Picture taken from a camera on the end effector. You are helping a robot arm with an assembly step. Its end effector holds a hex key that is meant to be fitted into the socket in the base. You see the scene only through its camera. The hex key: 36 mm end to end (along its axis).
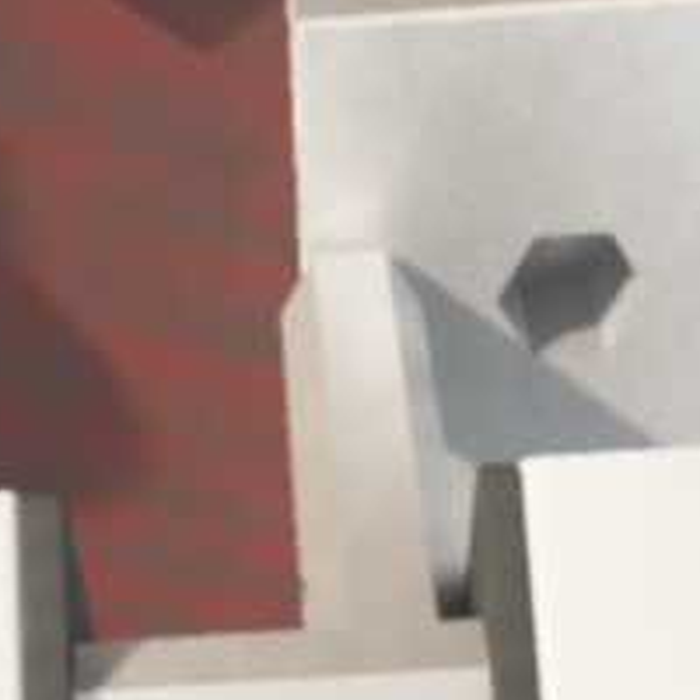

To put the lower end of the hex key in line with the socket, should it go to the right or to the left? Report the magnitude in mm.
9.8 mm right
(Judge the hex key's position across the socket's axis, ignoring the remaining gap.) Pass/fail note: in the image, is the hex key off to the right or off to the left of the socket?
Off to the left
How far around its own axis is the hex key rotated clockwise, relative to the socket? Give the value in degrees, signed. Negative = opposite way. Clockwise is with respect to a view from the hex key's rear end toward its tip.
0
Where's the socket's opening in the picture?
[571, 295]
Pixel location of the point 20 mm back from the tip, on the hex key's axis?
[377, 532]
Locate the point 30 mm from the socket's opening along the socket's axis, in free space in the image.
[665, 660]
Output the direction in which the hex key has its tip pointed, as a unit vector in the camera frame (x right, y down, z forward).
[-0.01, -0.62, 0.78]
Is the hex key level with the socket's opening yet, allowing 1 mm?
Yes
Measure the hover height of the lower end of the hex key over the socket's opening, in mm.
0.2
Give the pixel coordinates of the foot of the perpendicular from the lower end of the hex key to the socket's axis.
[571, 297]
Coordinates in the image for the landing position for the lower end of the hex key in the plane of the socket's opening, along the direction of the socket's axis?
[350, 303]
